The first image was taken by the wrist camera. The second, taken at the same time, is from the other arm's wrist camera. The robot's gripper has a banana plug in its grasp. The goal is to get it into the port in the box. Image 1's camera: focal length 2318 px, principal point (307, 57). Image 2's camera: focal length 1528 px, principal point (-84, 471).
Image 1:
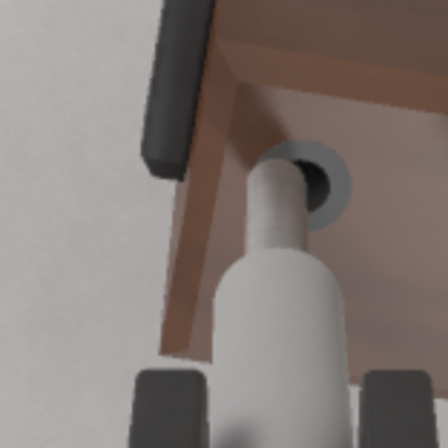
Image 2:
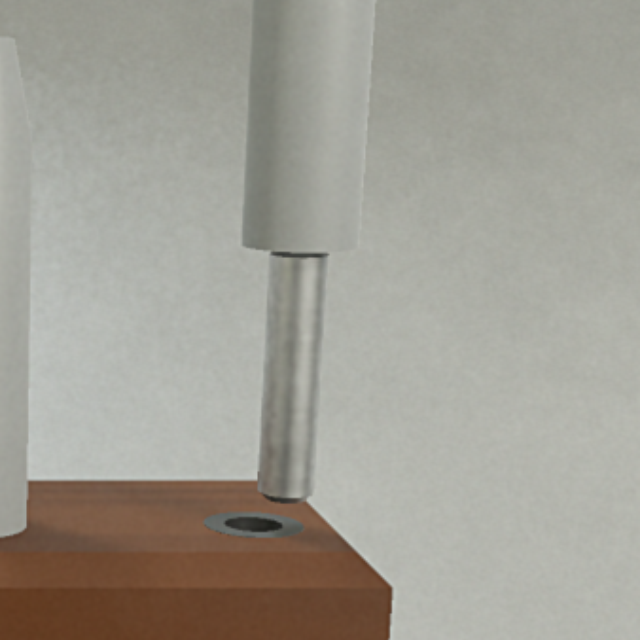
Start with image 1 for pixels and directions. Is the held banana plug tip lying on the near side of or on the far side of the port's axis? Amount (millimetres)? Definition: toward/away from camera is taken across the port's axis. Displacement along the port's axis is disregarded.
near side, 1 mm

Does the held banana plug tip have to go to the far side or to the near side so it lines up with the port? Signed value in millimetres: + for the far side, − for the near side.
1

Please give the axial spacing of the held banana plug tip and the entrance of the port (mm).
2 mm

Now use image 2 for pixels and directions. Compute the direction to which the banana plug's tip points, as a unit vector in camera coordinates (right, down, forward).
[0.01, 0.96, 0.26]

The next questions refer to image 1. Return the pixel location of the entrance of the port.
(300, 186)

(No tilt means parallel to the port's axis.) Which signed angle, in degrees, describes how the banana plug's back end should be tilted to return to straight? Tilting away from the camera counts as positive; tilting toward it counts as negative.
+2.1°

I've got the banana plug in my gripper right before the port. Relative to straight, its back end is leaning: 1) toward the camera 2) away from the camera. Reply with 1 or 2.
1

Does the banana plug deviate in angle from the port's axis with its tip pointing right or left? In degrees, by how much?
left, 0.9°

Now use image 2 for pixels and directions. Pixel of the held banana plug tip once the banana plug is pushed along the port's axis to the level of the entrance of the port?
(283, 529)

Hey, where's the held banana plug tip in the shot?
(285, 498)

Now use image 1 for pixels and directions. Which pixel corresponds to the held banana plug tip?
(275, 182)

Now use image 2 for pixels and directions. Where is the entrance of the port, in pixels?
(253, 524)

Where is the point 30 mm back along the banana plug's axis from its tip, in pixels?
(309, 63)

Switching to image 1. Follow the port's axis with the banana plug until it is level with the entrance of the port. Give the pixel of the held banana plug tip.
(276, 167)

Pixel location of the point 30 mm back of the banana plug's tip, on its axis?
(280, 406)

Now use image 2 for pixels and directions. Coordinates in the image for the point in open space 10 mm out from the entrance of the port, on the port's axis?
(260, 388)
